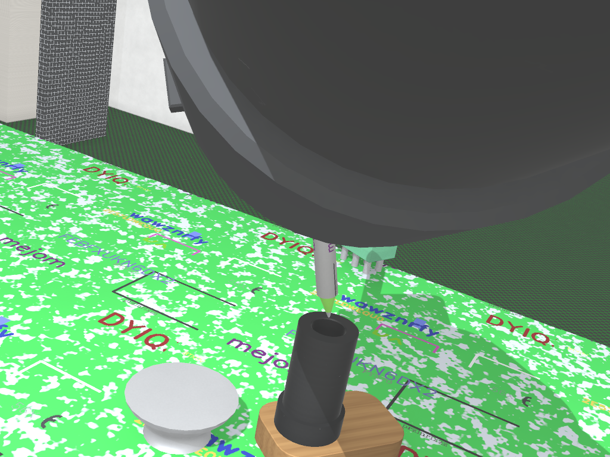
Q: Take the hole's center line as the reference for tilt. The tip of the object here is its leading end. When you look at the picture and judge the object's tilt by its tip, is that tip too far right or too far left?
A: The tip is too far right.
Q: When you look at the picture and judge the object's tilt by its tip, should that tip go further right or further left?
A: The tip should go further left.
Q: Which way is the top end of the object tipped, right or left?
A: It's tipped left.
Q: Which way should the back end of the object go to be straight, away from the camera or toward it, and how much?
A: Away from the camera, 8 degrees.
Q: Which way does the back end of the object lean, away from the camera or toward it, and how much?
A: Toward the camera, 8 degrees.
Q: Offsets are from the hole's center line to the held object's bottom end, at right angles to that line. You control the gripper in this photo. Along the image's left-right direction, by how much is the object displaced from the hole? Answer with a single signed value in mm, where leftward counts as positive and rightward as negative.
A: +0.8 mm
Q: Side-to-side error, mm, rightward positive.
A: -0.8 mm
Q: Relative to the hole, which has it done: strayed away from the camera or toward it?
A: away
